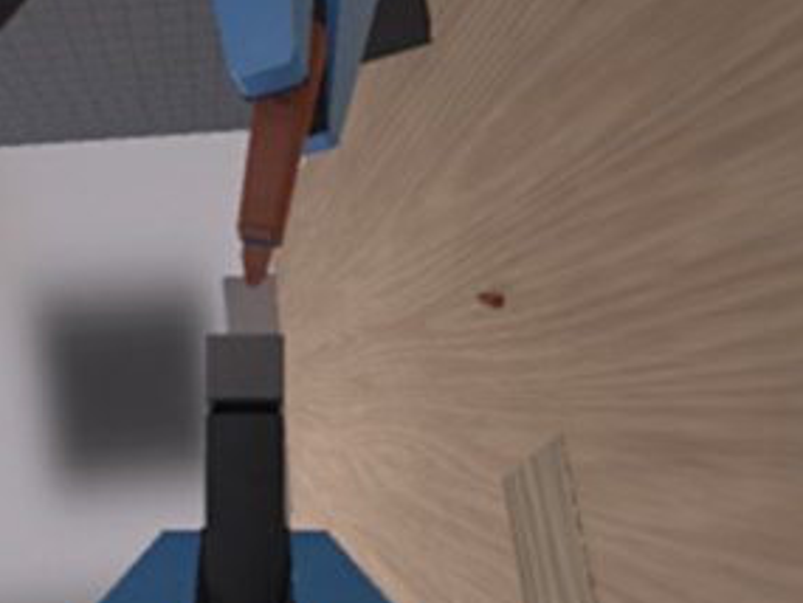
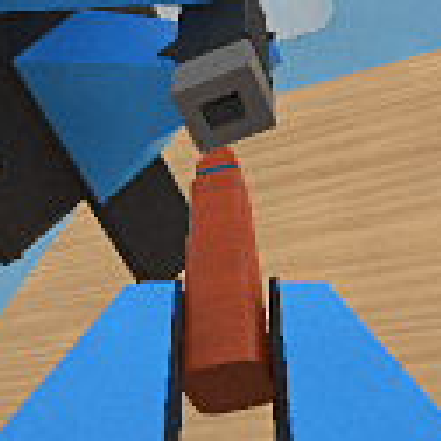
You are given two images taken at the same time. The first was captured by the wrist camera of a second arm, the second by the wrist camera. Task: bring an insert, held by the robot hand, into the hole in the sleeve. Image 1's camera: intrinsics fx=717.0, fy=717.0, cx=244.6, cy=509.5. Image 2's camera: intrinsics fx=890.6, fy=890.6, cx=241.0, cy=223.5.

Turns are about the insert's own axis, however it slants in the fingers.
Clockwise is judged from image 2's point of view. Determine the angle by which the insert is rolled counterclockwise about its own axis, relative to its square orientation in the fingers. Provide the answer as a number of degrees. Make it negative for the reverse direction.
18
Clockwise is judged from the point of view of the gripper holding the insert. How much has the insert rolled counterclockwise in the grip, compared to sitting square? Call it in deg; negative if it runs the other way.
18
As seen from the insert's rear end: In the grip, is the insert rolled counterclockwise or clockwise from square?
counterclockwise
